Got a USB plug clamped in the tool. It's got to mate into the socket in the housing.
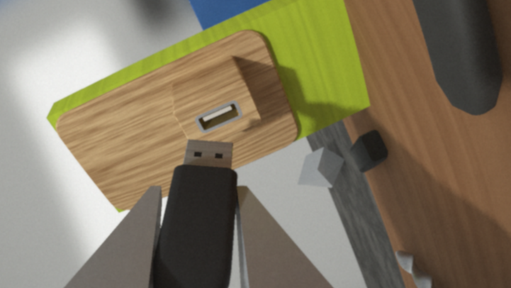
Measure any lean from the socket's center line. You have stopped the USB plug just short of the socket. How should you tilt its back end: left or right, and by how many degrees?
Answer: Right, 13°
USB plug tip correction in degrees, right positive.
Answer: -13
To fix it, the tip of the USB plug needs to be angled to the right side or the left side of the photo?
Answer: It needs to be angled to the left side.
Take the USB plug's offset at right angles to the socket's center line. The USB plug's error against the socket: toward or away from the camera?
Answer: Toward
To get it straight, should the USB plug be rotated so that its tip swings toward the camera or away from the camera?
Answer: Away from the camera
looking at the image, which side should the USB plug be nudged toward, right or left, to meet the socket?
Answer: right
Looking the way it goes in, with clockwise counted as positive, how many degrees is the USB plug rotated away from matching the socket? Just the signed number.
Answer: +24
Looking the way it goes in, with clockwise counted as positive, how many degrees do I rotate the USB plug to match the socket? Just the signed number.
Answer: -24
